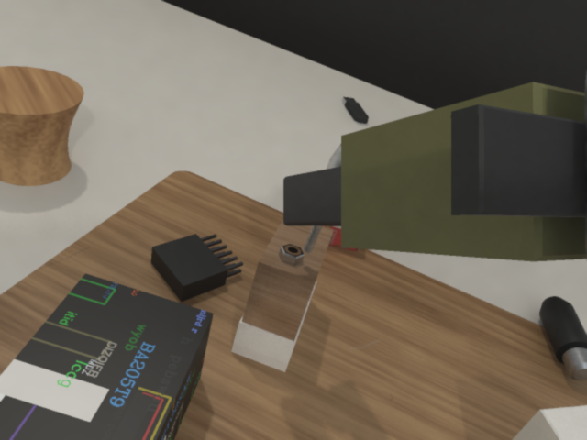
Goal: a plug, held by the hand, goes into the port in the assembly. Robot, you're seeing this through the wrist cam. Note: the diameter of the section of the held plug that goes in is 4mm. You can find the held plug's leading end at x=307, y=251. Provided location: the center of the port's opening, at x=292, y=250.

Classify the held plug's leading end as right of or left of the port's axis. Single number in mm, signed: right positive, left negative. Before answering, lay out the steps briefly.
Tip at x=307, y=251, port at x=292, y=250
Gap along the axis ≈ 2.9 mm
Pushed straight in, it lands at x=305, y=256
Its miss has a component of 14.1 px right
Scale that way ≈ 2.38 px/mm
Offset = 14.1 / 2.38 = 5.9 mm
Answer: +5.9
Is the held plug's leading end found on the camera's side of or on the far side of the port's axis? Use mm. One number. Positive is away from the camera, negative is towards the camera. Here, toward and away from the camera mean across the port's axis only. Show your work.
Tip at x=307, y=251, port at x=292, y=250
Gap along the axis ≈ 2.9 mm
Pushed straight in, it lands at x=305, y=256
Its miss has a component of 2.3 px towards the camera
Scale that way ≈ 1.24 px/mm
Offset = 2.3 / 1.24 = 1.9 mm
Answer: -1.9
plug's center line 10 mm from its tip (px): x=315, y=232
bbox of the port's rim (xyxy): [287, 247, 298, 253]
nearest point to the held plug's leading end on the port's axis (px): x=294, y=244
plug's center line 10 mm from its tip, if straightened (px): x=314, y=231
